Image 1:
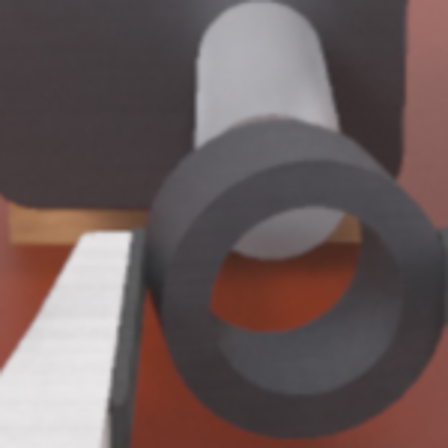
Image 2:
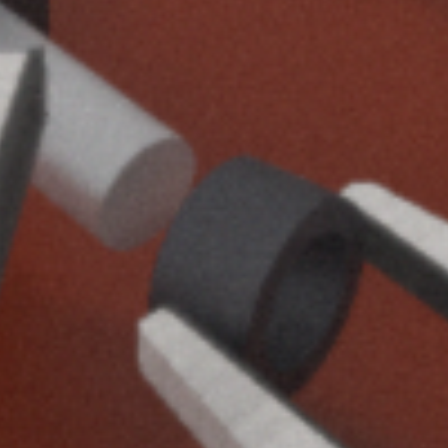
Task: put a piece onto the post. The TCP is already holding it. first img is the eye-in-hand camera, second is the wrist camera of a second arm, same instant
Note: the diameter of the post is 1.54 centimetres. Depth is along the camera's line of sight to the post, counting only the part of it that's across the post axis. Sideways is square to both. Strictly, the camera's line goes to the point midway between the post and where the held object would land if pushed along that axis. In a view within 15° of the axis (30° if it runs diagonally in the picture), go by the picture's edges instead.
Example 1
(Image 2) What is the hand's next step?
Swing the piece's back end 11 deg toward the bottom of the picture and 2 deg nearer to the camera, pivoting on its leading end. Move the piece 0.9 mm toward the top of the picture and 0.8 mm nearer to the camera. Then slide it straight on.
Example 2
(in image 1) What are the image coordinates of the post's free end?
(271, 187)
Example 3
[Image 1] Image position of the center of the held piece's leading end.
(273, 248)
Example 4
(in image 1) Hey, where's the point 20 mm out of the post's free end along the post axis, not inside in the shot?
(280, 276)
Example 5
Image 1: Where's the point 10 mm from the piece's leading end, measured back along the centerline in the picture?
(298, 287)
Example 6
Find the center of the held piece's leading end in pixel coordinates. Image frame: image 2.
(211, 254)
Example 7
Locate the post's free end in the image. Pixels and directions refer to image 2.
(147, 194)
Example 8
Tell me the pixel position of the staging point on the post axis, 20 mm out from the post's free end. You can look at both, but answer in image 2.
(264, 286)
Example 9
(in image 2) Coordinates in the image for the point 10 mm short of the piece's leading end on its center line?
(282, 289)
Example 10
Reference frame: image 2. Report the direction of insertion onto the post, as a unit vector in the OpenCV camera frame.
[-0.69, -0.38, 0.62]
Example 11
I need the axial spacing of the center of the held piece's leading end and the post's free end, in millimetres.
11.6 mm
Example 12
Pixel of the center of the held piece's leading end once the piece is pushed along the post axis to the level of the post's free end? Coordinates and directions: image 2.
(146, 202)
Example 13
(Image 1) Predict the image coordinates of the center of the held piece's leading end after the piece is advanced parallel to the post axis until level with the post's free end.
(269, 198)
